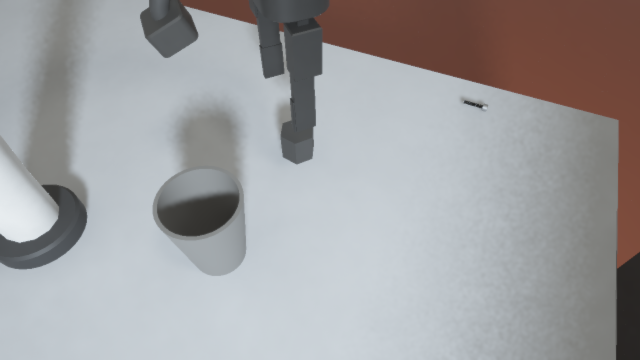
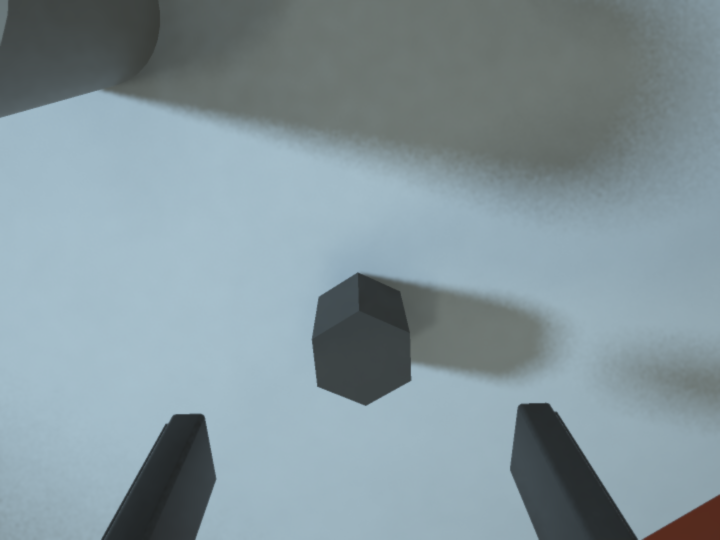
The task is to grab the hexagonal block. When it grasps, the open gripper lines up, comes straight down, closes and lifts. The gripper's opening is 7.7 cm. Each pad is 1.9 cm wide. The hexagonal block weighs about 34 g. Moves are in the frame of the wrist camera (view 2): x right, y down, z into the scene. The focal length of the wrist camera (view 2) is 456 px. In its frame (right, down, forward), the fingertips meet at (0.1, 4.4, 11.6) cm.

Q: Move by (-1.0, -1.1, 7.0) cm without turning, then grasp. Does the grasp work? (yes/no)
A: yes
